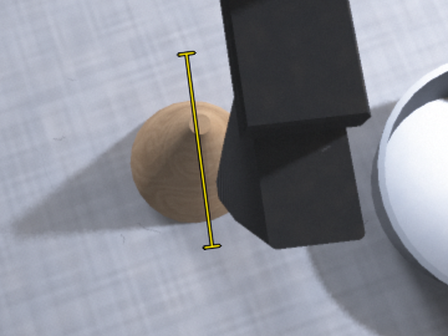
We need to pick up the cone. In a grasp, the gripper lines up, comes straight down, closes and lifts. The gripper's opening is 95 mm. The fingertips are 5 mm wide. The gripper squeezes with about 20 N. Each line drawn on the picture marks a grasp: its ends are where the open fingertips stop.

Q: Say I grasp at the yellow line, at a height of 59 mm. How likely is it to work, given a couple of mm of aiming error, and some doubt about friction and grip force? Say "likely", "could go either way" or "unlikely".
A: likely
